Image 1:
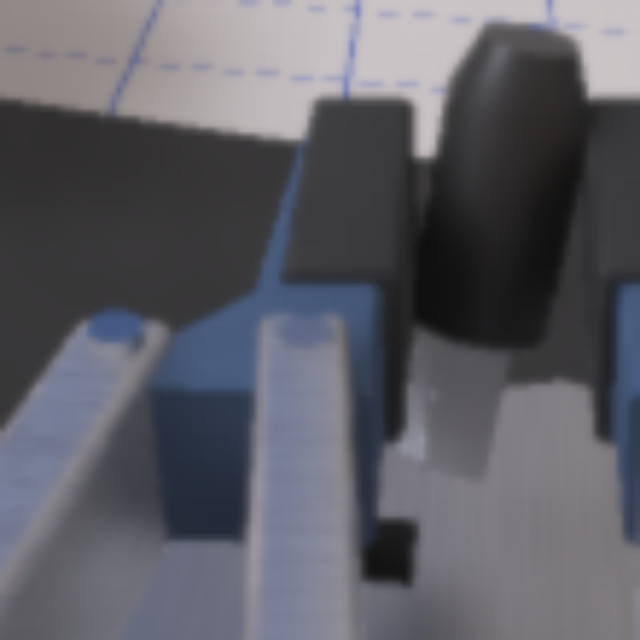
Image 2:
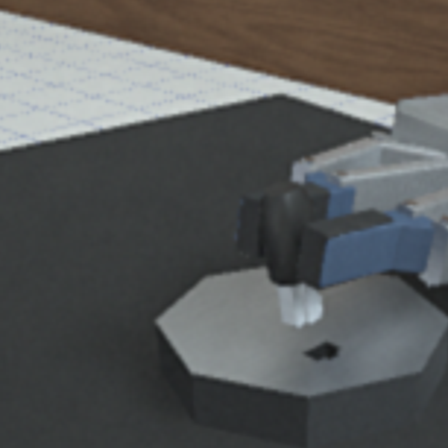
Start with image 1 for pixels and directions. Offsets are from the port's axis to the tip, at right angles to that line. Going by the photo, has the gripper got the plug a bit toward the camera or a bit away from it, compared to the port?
A bit away from the camera, 2.7 mm.
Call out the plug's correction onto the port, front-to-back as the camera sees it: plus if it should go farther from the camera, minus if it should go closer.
-2.7 mm
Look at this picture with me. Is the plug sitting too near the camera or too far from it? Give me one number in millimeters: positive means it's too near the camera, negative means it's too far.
-2.7 mm
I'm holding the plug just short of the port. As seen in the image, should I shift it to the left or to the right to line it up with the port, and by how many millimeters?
To the left, 6.3 mm
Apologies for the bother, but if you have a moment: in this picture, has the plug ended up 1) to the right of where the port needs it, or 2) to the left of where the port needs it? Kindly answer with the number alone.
1
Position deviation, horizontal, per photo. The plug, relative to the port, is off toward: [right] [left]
Right
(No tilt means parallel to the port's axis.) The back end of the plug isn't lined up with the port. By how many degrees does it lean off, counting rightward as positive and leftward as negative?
+5°
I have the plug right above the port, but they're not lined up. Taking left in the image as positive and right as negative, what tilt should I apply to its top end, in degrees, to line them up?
5°
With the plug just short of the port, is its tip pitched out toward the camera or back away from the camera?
Out toward the camera
